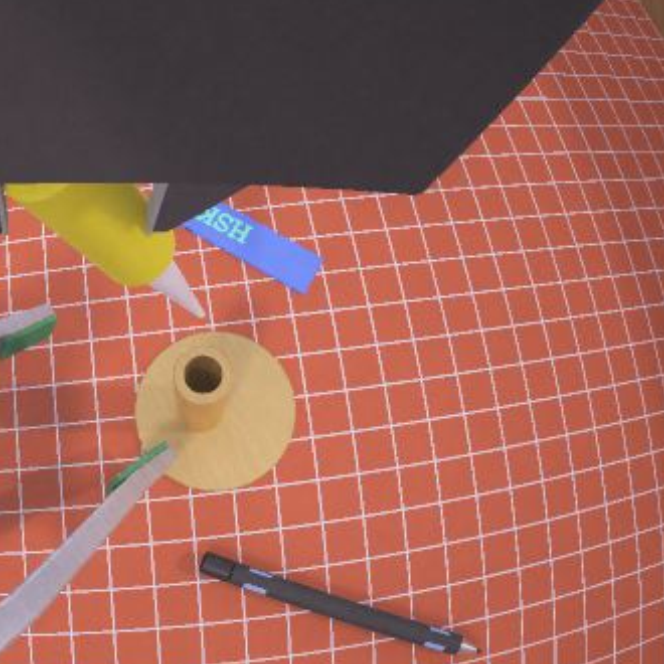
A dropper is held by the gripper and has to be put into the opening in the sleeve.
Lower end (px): (201, 314)
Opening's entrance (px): (203, 374)
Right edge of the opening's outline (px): (222, 375)
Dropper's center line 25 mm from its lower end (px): (174, 286)
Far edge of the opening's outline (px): (204, 355)
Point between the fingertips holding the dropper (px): (77, 223)
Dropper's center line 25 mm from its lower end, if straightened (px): (202, 283)
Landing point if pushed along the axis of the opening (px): (201, 321)
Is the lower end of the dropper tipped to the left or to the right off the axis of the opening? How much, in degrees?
Right, 17 degrees
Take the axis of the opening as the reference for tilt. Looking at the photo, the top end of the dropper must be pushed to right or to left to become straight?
right
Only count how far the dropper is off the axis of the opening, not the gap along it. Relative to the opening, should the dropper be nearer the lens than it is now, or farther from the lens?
Nearer
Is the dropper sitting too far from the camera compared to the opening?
Yes
